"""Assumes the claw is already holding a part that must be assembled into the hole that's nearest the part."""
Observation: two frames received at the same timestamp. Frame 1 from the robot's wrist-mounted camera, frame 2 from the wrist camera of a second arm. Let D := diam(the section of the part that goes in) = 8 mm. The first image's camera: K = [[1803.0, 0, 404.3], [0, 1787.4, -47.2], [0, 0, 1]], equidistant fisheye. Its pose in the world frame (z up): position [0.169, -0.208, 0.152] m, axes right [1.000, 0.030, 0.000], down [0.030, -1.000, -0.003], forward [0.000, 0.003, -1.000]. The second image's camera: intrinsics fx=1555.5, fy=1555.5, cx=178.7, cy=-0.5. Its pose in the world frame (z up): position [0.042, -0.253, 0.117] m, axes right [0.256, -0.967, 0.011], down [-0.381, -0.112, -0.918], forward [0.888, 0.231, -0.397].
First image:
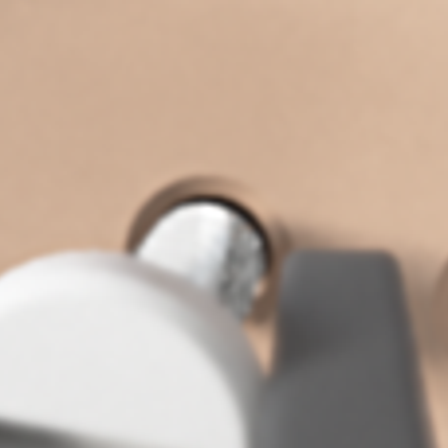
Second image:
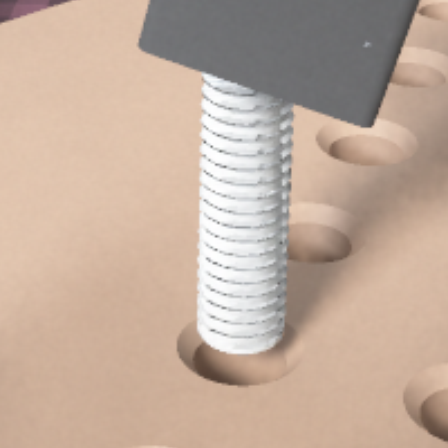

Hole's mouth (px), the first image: (208, 258)
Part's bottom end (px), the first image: (204, 263)
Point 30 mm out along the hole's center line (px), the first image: (145, 354)
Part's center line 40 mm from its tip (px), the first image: (107, 410)
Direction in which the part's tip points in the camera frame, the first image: [0.00, 0.00, 1.00]
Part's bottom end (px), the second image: (240, 330)
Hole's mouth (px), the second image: (240, 346)
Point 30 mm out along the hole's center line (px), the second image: (249, 46)
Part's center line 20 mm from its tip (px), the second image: (246, 134)
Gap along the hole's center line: 0.0017 m
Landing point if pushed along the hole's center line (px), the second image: (240, 346)
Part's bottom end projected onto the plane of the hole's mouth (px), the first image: (207, 258)

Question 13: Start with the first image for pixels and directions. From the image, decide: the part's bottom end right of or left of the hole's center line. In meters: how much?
0.0000 m

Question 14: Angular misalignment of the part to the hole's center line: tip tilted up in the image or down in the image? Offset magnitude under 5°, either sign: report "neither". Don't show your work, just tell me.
neither

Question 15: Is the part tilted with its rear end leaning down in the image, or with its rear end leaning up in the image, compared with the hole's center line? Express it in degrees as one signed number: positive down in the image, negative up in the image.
0
